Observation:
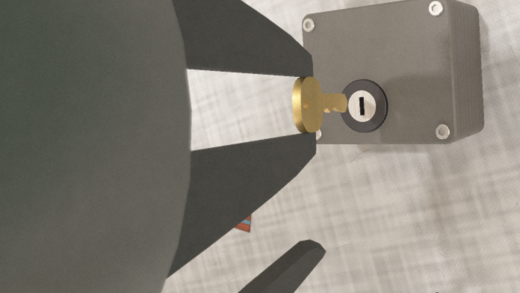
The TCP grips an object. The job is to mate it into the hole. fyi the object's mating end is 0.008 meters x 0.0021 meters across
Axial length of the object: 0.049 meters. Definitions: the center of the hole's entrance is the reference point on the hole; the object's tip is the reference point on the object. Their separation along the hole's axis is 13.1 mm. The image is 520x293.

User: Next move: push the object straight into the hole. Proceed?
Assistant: Not yet. Tilt the object's tail end 11.2 degrees further from the camera, pivoting on its tip. Move the object 2.3 mm toward the bottom of the picture and 0.8 mm nearer to the camera. Then guide it straight in.
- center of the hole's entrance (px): [361, 106]
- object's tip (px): [344, 103]
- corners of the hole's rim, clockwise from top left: [358, 97], [363, 96], [364, 115], [360, 115]
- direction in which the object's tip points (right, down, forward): [0.31, -0.03, 0.95]
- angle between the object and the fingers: 0.0 degrees
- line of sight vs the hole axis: 28.7 degrees
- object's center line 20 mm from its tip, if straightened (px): [319, 106]
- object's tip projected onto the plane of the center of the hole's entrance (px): [359, 101]
